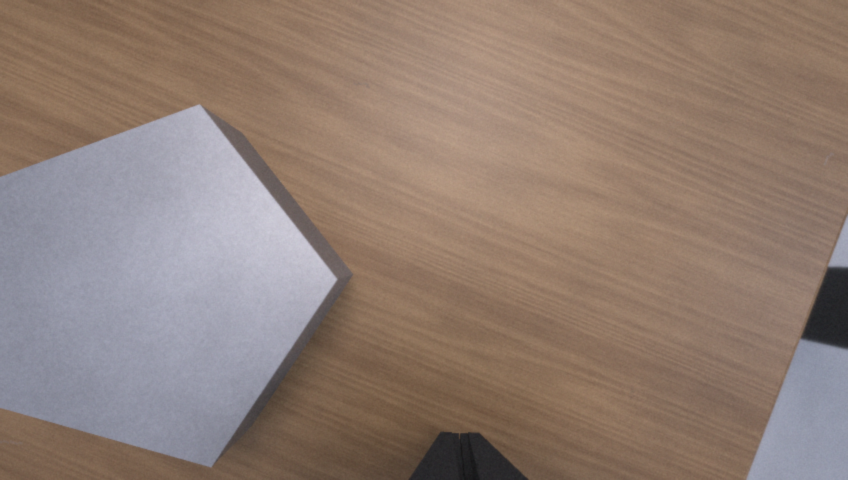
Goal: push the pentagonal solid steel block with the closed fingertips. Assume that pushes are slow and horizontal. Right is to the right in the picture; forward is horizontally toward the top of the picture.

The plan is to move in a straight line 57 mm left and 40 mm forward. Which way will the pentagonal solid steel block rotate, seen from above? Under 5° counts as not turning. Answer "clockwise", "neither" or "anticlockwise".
anticlockwise
